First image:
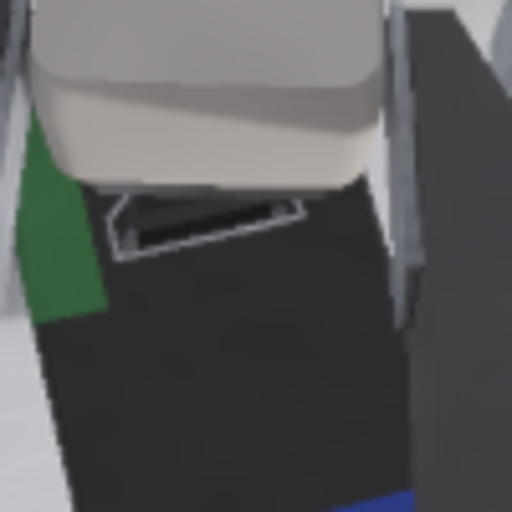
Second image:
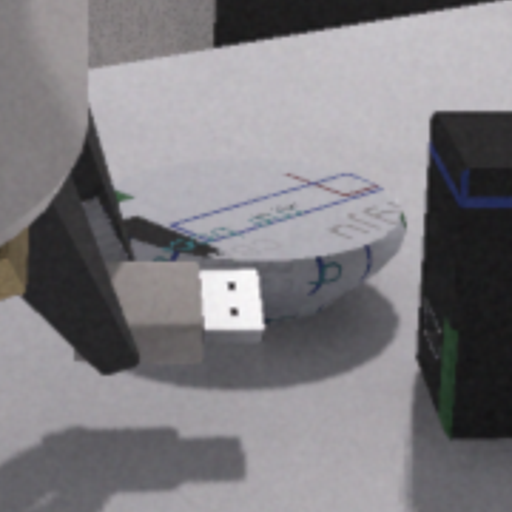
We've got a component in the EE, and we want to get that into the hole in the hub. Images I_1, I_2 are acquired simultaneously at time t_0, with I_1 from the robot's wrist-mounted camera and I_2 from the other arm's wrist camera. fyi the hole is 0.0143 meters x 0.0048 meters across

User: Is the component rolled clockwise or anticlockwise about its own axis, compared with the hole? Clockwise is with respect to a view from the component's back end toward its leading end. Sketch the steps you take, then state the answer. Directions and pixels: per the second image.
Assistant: Across its leading end, its midline runs from (259,321) to (261,298)
Matched to the hole, that would run from (259,323) to (260,296)
So it's rolled about 15° clockwise
Final answer: clockwise
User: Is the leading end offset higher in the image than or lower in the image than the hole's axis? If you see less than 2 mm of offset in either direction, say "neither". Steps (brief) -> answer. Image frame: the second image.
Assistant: Leading end at (260,310), hole at (432,330)
Gap along the axis ≈ 26.9 mm
Pushed straight in, it lands at (433,307)
Its miss has a component of 22.4 px toward the top of the picture
Scale that way ≈ 6.44 px/mm
Offset = 22.4 / 6.44 = 3.5 mm
Final answer: higher
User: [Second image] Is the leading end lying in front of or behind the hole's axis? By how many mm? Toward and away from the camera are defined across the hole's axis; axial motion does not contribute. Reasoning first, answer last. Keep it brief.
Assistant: The second image: leading end at (260,310), hole at (432,330)
The first image: leading end at (211,164), hole at (202,206)
Let g be the gap along the axis, d the offset away from the second image's camera, and s the offset downward in the second image
s ≈ -3.5 mm
In the second image it looks 26.2 mm out along the axis: 0.98 g + 0.18 d = 26.2
In the first image it looks 0.7 mm across the axis (right is positive): 0.83 d - 0.56 s = 0.7
Solving: g = 27.0 mm, d = -1.5 mm
Final answer: in front, 1.5 mm
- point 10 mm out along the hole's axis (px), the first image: (200,175)
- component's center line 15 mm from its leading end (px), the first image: (209,93)
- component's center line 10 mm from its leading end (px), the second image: (194,311)
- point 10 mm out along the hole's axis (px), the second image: (368,331)
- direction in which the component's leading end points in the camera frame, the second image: [0.98, 0.00, 0.21]
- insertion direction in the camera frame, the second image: [0.98, 0.00, 0.21]
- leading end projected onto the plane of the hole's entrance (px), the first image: (214,251)
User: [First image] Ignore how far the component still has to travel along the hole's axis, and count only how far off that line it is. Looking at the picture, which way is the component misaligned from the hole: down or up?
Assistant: Down
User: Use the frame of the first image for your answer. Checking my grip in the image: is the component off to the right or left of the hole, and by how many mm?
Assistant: Right, 1.0 mm
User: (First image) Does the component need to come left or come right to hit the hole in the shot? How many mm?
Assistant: Left, 1.0 mm
